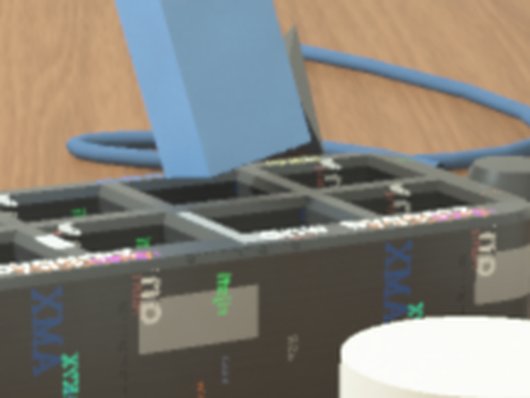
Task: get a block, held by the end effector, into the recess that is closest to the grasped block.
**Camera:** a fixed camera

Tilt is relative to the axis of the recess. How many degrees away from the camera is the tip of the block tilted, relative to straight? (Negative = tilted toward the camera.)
-4°
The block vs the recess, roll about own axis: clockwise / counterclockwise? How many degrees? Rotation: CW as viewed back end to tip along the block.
1 degree counterclockwise
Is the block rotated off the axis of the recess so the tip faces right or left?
Right
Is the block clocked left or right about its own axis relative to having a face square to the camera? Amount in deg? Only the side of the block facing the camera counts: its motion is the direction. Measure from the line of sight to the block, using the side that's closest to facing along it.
29 degrees right
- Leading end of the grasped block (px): [238, 160]
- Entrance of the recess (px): [207, 187]
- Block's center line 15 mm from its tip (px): [217, 84]
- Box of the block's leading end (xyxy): [166, 141, 311, 178]
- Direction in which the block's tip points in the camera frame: [0.25, 0.91, 0.34]
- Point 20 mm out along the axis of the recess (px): [207, 83]
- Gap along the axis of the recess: 5 mm
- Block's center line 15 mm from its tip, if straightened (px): [239, 82]
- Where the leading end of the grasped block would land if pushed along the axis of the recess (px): [238, 187]
